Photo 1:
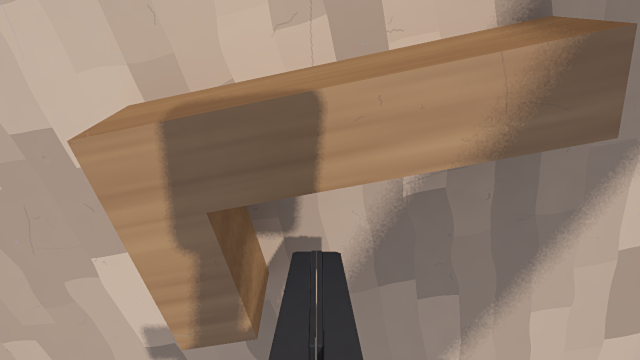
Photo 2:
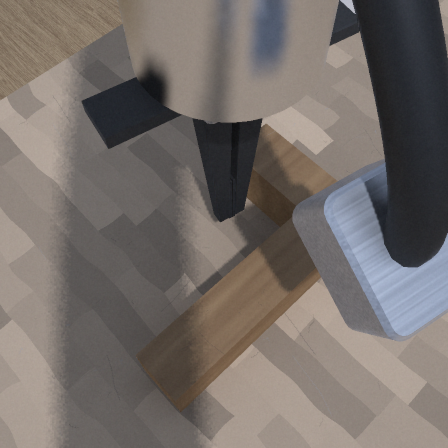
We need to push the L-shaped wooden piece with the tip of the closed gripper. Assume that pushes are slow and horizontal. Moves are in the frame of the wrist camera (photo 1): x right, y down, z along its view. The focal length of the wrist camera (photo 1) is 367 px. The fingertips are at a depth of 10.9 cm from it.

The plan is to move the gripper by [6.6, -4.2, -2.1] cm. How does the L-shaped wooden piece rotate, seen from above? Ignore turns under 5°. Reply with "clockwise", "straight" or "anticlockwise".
anticlockwise

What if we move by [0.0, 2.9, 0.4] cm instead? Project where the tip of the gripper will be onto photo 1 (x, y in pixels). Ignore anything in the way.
[316, 349]

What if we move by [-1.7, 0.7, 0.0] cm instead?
[260, 281]
